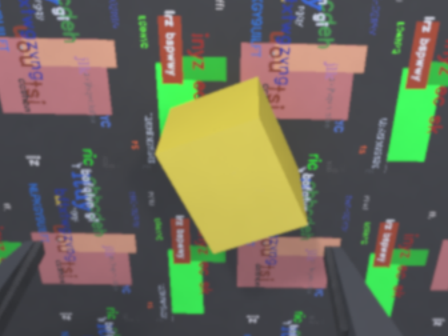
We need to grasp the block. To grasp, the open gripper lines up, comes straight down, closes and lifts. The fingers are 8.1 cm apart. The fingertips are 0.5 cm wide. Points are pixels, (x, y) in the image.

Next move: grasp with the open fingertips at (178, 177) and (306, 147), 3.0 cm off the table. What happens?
It's held firmly, and lifts cleanly.
